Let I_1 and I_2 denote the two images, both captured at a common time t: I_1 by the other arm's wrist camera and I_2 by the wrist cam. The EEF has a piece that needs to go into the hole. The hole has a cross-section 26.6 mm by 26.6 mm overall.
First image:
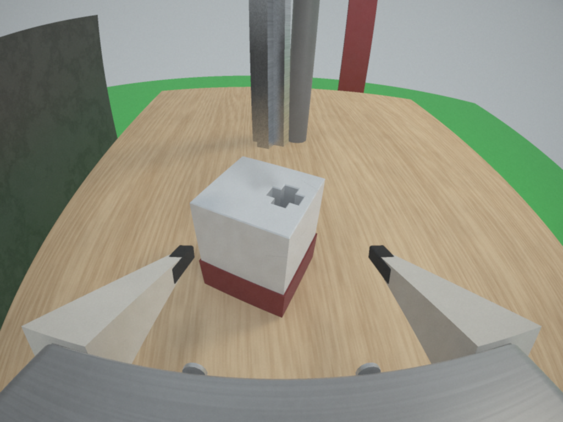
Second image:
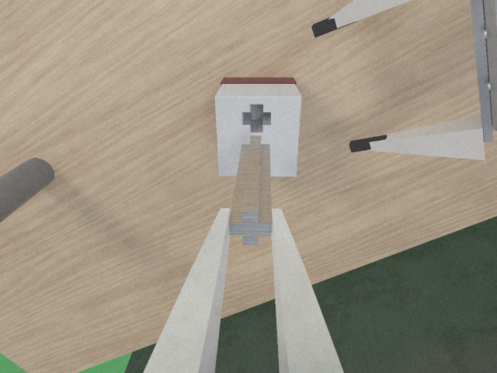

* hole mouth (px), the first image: [285, 195]
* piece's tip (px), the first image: [270, 141]
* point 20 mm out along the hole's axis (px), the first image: [286, 173]
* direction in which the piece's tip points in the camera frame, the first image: [-0.01, 0.79, 0.61]
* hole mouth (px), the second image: [256, 119]
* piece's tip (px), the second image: [255, 148]
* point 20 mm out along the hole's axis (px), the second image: [256, 125]
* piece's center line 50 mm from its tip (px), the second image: [253, 177]
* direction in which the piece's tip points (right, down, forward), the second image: [0.05, -0.51, 0.86]
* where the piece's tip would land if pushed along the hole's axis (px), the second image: [256, 133]
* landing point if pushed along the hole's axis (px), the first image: [268, 190]
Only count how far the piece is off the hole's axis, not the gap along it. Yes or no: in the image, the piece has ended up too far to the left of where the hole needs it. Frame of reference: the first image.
Yes
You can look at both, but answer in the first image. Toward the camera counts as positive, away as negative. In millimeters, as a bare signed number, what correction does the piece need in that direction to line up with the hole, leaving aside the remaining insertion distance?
5.7
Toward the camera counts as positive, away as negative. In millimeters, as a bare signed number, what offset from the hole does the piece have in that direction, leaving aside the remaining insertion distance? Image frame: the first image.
-5.7
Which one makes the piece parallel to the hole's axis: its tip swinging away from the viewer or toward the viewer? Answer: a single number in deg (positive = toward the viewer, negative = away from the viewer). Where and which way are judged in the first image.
-2.2
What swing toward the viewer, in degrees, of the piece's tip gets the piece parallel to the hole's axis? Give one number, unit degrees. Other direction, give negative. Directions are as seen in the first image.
-2.2
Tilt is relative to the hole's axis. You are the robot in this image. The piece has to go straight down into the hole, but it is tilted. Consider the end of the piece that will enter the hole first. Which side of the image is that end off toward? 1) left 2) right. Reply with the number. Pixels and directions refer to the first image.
2
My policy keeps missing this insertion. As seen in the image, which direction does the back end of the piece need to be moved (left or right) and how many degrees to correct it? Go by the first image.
Right, 2.7 degrees
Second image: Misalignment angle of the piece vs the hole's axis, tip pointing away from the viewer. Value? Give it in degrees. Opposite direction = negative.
-3.4
